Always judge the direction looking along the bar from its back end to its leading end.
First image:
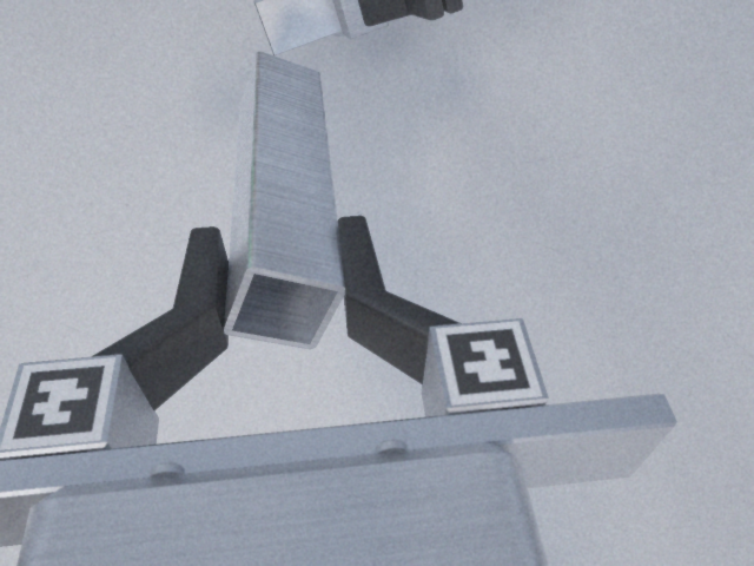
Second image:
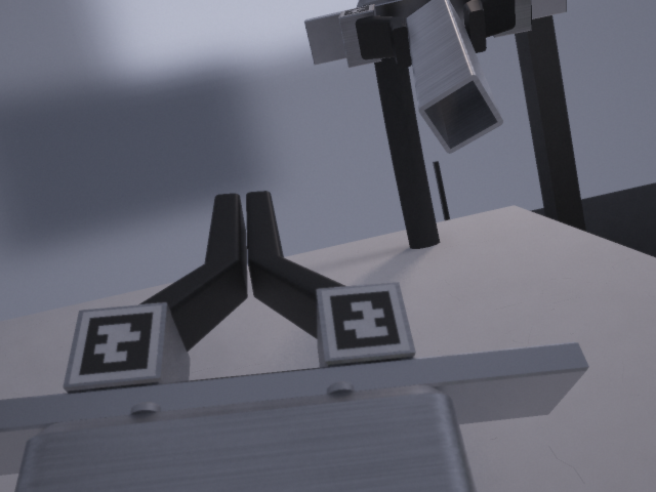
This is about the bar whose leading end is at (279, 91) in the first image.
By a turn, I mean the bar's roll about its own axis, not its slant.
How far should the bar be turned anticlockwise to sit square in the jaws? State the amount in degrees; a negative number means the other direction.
24
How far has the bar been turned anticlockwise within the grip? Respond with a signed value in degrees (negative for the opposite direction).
-24
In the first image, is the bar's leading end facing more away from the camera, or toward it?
Away
